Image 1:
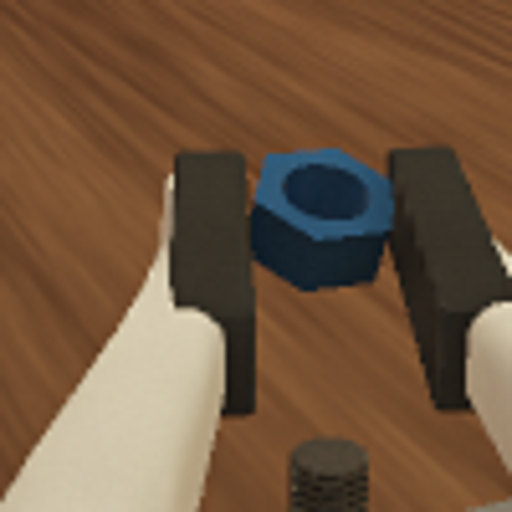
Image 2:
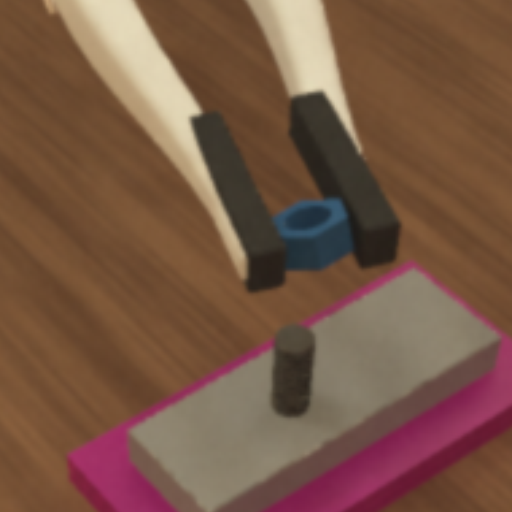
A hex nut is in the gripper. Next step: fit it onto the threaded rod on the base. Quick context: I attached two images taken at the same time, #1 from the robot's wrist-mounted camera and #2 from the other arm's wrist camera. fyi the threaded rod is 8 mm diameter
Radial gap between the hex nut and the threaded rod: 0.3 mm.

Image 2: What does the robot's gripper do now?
Swing the hex nut's rear end 15° right and 14° closer to the camera, pivoting on its bottom. Shift the hex nut 2.4 mm left and 0.8 mm farther from the camera. Then push it straight on.
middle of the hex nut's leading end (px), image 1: (313, 246)
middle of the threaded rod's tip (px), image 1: (329, 454)
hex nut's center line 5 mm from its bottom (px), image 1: (323, 207)
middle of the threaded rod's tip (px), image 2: (295, 337)
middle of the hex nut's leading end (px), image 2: (315, 252)
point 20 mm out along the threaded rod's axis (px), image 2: (301, 258)
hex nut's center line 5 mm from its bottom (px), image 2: (309, 227)
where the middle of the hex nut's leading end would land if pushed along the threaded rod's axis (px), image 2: (307, 341)
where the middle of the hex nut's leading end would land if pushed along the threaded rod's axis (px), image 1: (309, 447)
